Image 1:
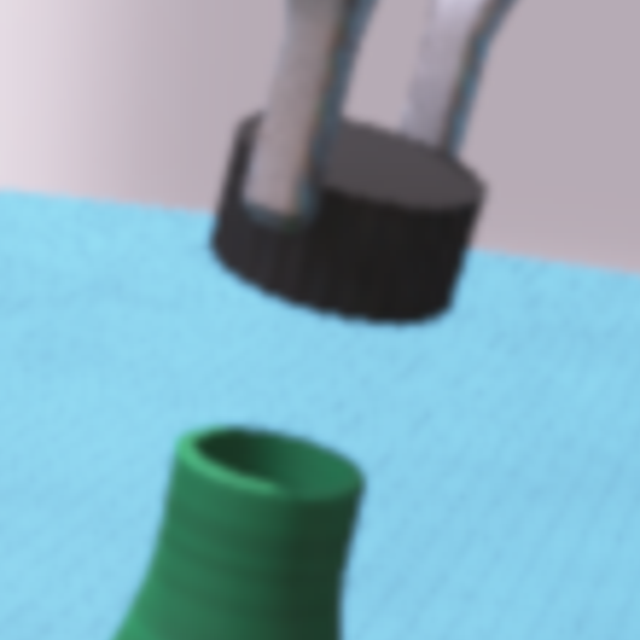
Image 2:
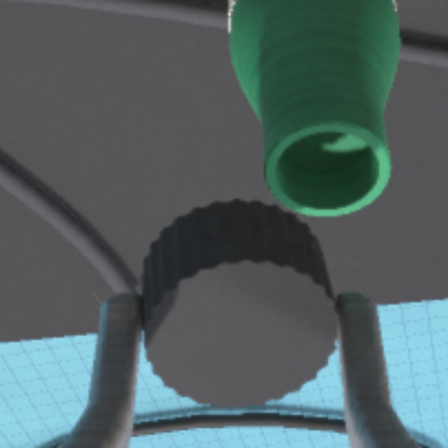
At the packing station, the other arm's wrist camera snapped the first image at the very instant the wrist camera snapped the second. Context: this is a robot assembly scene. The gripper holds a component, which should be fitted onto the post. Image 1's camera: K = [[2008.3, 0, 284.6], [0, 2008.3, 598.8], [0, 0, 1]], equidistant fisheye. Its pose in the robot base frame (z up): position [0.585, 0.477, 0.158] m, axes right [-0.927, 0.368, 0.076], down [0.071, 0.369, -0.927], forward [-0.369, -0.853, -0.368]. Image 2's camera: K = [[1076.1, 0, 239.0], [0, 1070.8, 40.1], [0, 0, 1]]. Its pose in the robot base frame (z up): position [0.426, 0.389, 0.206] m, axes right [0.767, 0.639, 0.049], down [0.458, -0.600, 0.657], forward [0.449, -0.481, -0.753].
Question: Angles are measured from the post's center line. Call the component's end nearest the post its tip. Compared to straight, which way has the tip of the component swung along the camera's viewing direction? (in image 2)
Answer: Away from the camera
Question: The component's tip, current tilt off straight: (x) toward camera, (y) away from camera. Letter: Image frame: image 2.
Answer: y
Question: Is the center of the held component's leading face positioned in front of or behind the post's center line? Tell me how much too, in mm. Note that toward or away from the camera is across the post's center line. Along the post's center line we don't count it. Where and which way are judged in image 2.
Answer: 3.7 mm behind
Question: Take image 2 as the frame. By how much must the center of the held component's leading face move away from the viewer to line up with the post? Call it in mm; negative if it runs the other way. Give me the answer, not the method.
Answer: -3.7
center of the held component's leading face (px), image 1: (331,271)
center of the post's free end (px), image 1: (272,458)
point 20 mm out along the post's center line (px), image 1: (315,255)
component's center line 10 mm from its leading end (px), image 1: (356,178)
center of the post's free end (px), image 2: (327,171)
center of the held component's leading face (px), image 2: (233,272)
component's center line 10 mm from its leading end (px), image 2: (240,324)
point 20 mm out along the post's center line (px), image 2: (337,273)
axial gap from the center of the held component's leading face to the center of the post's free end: 15.7 mm
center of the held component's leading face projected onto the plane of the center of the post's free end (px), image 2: (234,194)
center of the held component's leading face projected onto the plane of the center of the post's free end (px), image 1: (298,419)
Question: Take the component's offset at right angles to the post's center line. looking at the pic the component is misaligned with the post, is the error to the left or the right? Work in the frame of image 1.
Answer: to the right
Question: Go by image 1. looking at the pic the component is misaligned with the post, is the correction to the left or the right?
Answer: to the left
